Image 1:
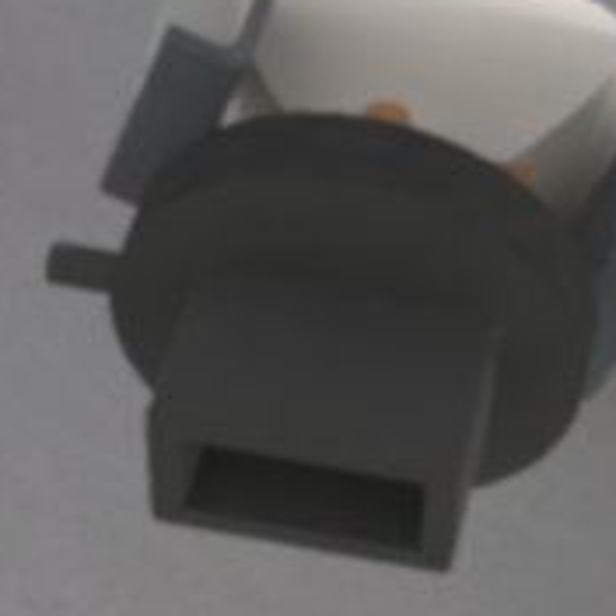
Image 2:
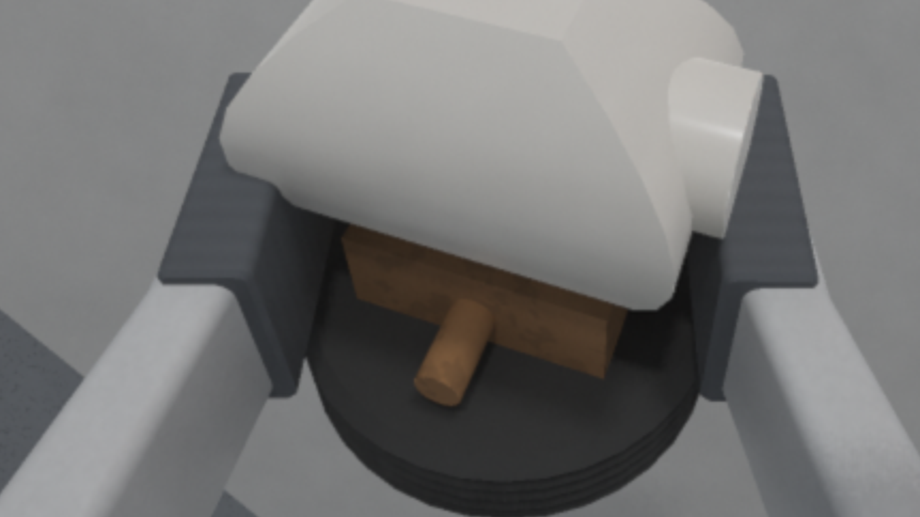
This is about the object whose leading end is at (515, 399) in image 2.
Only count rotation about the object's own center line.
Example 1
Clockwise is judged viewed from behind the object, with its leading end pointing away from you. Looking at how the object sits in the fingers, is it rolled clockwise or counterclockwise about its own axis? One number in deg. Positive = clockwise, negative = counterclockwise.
19

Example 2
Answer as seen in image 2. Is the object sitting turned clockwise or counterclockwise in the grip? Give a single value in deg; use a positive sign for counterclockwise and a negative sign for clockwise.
-19

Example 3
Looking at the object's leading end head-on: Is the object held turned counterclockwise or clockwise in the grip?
Counterclockwise
